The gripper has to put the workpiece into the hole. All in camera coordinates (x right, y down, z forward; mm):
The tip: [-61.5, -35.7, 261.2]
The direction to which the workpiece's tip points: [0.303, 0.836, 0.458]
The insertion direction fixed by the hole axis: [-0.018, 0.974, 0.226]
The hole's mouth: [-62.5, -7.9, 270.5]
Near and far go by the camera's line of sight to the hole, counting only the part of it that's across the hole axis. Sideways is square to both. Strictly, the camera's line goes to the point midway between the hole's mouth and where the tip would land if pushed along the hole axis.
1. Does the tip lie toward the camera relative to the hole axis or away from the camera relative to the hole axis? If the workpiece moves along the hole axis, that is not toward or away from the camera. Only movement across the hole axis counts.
Toward

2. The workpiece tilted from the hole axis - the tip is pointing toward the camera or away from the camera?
Away

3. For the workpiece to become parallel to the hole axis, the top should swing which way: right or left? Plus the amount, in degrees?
22 degrees right
